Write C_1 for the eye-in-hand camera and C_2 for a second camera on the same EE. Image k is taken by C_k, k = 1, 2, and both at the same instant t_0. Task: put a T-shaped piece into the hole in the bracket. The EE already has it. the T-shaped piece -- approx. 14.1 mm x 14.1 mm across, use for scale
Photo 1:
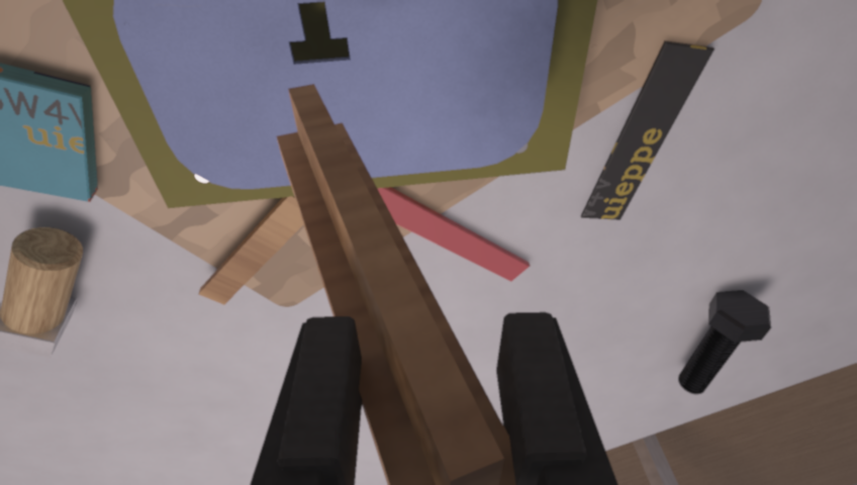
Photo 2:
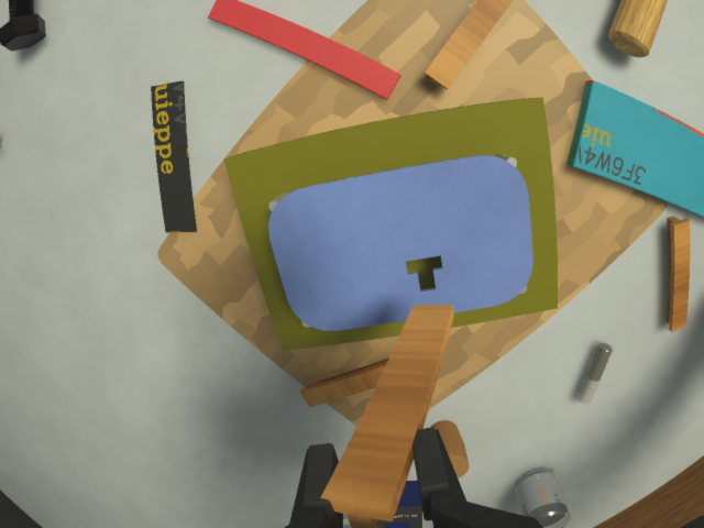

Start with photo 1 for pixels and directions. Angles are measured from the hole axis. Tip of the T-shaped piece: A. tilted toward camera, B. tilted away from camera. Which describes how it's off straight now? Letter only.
B

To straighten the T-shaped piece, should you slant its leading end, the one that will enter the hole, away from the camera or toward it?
toward

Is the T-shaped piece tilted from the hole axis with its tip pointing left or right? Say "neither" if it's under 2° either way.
Left

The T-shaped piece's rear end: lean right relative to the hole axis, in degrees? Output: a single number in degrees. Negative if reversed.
14

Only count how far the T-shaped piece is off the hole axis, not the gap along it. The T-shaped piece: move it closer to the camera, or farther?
Closer

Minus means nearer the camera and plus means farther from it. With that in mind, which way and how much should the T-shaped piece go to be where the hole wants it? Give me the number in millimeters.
-1 mm
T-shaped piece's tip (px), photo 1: (307, 118)
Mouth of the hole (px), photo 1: (316, 33)
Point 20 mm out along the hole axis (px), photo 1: (313, 64)
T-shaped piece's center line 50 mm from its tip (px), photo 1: (380, 284)
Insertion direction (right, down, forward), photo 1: [-0.12, -0.68, 0.72]
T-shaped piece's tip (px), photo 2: (434, 322)
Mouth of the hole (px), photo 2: (425, 274)
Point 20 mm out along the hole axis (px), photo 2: (429, 294)
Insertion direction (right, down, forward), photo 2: [0.09, -0.36, 0.93]
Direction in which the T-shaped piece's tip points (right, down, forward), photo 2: [0.34, -0.39, 0.85]
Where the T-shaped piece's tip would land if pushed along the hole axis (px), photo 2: (425, 273)
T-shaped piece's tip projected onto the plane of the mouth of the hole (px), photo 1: (317, 36)

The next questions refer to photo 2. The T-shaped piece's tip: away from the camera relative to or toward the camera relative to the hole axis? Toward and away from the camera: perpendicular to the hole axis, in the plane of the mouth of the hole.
Toward

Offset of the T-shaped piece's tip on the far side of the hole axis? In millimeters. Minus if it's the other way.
-1
